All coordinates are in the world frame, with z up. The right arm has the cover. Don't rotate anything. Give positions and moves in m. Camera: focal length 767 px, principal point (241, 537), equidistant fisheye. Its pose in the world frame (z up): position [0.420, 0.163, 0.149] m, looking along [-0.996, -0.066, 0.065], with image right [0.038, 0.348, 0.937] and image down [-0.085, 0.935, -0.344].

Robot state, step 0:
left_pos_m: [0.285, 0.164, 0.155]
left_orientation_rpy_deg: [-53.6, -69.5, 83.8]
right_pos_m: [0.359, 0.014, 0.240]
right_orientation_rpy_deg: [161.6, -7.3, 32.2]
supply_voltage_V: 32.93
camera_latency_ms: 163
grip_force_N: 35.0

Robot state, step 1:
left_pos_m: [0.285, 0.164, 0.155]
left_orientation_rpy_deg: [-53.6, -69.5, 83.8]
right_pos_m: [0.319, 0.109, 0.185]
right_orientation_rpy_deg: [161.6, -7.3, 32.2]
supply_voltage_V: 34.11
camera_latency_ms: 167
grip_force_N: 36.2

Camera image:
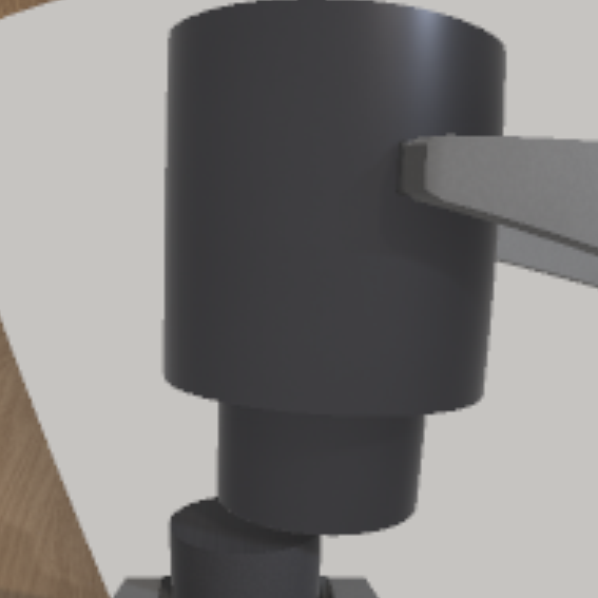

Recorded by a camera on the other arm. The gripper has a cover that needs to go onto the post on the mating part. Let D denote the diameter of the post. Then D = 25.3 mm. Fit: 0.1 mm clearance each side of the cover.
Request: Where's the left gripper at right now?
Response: [0.285, 0.164, 0.155]
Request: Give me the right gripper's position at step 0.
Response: [0.359, 0.014, 0.240]
